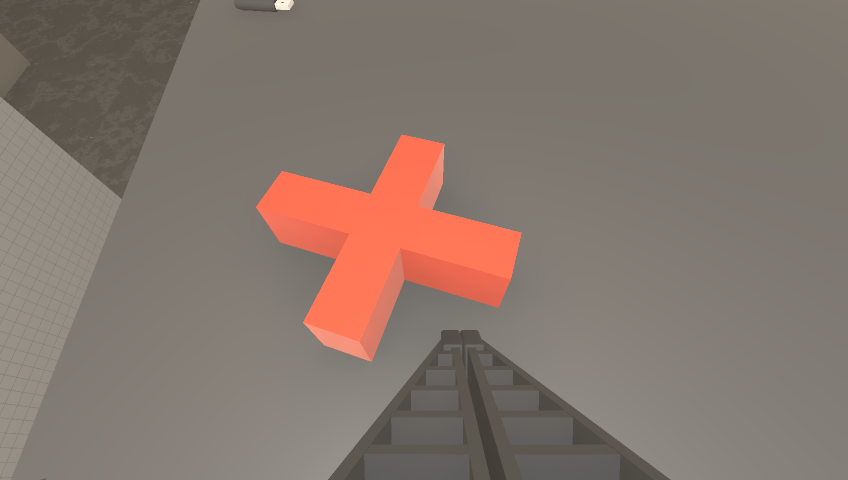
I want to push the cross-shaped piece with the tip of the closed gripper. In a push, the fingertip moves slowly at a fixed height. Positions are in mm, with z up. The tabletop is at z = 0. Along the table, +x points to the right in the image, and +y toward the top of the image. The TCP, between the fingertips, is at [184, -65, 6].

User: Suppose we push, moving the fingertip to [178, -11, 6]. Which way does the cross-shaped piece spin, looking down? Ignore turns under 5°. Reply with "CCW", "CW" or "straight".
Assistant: CCW

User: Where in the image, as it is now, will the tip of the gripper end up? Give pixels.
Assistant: [441, 240]

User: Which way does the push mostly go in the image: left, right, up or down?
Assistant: up

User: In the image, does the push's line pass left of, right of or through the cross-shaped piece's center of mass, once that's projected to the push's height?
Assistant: Right of it

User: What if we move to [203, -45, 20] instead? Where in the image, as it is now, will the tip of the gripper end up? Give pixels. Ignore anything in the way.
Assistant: [507, 294]

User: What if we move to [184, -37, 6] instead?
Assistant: [456, 289]

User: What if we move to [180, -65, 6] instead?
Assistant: [450, 352]
